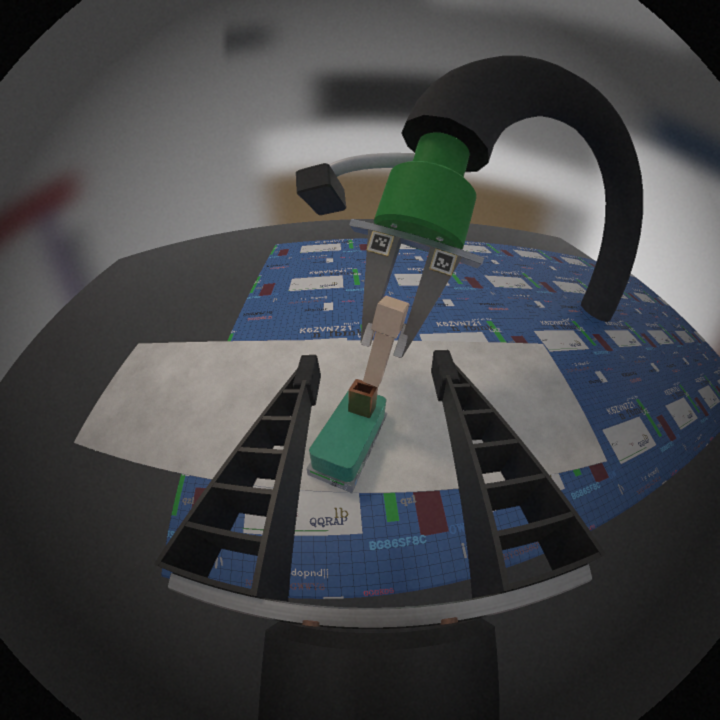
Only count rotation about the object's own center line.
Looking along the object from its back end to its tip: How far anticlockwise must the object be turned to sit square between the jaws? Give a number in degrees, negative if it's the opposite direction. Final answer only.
3
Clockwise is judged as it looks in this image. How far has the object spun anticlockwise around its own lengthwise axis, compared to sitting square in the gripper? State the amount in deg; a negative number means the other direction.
-3
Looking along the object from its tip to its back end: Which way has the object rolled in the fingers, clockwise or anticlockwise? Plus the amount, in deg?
3 deg anticlockwise
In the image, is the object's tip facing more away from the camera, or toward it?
away
